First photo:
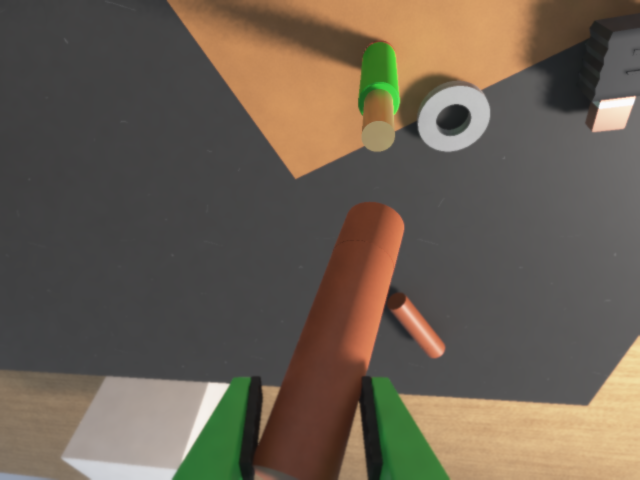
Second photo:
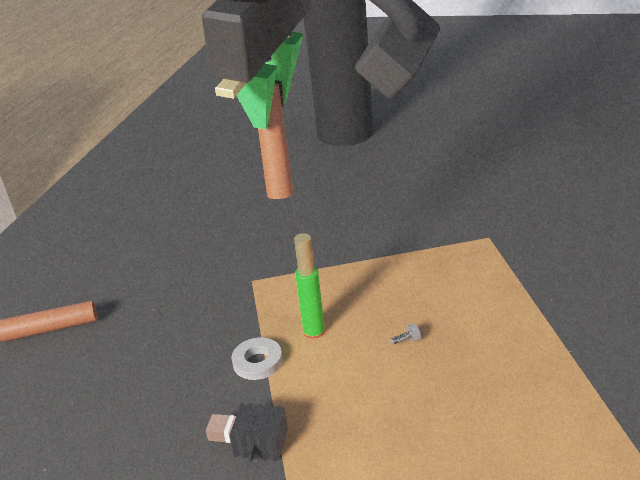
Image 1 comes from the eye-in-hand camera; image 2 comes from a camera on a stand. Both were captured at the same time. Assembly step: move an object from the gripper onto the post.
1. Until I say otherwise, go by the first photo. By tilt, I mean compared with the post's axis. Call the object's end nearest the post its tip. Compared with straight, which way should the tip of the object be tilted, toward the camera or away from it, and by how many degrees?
Away from the camera, 5°
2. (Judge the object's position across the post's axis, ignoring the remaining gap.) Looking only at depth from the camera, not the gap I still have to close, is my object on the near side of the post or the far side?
It's on the far side.
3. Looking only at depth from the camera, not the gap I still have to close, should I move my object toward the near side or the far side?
Toward the near side.
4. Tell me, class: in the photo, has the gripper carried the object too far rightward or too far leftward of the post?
It has carried it too far leftward.
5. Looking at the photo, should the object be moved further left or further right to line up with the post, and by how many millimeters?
Further right, 1 mm
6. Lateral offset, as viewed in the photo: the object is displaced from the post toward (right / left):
Left
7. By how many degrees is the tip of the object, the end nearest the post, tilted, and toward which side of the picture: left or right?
12° to the right
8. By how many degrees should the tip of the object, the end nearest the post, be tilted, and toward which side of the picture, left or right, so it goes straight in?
12° to the left
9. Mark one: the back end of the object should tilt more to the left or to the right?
right
